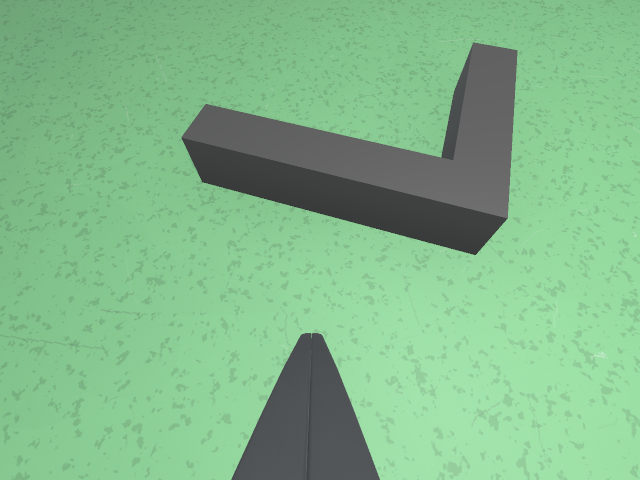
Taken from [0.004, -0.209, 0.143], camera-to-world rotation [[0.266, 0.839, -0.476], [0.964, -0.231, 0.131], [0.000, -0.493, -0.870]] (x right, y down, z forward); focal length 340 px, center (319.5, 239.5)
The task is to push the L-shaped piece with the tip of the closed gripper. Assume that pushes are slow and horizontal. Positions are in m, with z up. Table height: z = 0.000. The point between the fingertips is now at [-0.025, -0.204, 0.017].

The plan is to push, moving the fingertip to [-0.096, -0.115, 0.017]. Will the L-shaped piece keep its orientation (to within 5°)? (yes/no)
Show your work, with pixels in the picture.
The push goes from [311, 339] to [448, 152].
In the picture, it goes mostly up.
The center of mass is at [395, 155].
The push's line passes right of the center of mass.
Pushing up, right of the center of mass, turns it counterclockwise.
Answer: no
